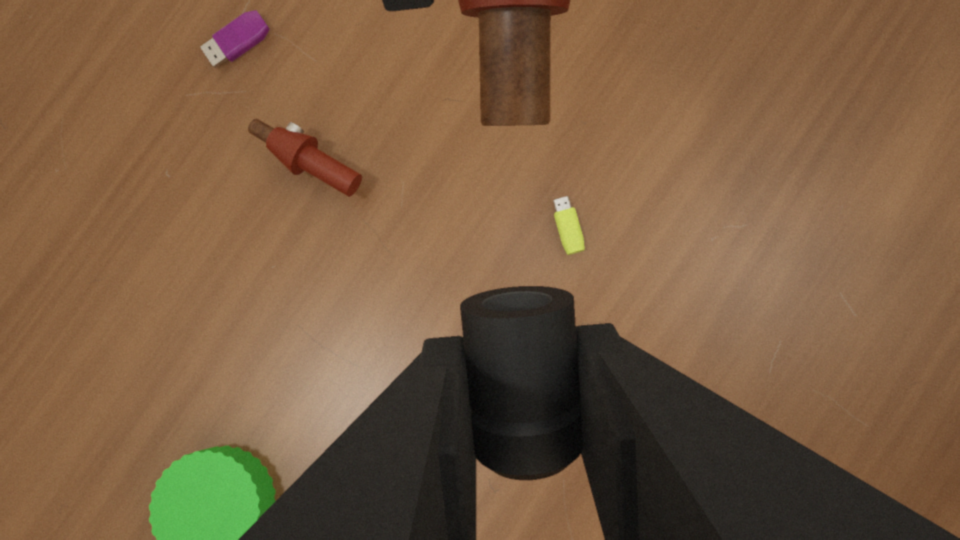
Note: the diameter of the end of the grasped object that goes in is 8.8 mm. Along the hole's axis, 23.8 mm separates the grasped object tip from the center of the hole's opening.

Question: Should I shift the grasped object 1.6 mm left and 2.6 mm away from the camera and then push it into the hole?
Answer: No. Swing the grasped object's rear end 4° left, pivoting on its leading end. Then make that move, and guide it straight in.
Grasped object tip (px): [515, 124]
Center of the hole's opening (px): [516, 300]
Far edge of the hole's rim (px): [516, 291]
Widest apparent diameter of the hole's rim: 68 px
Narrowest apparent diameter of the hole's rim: 18 px
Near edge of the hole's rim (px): [517, 310]
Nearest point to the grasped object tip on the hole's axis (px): [502, 125]
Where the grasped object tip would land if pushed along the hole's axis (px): [529, 305]
